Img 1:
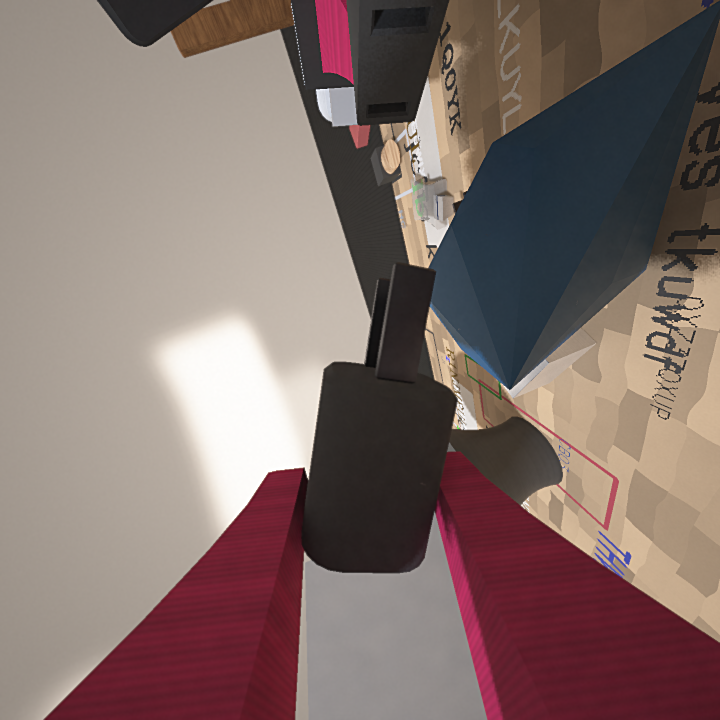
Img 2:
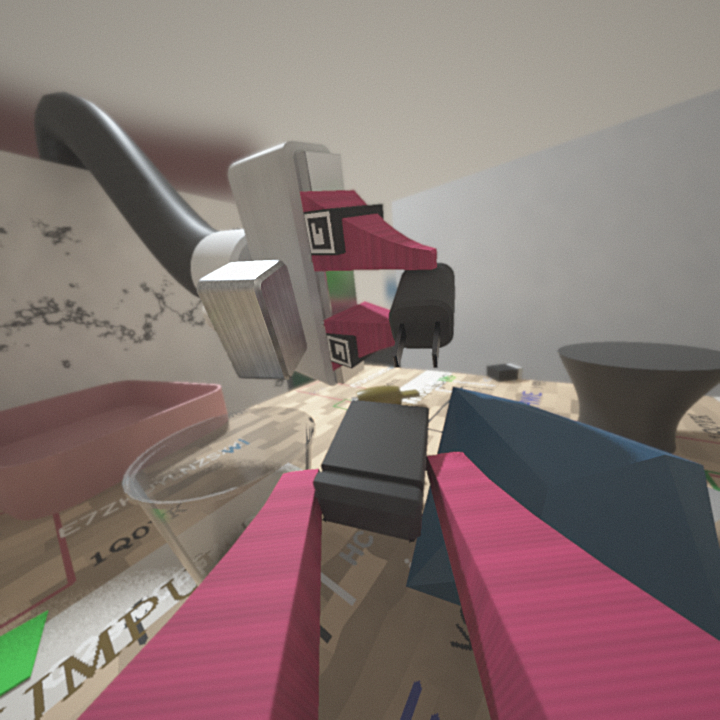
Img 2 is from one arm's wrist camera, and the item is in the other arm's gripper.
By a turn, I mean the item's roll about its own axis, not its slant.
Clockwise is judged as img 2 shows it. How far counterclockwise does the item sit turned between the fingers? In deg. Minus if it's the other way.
5
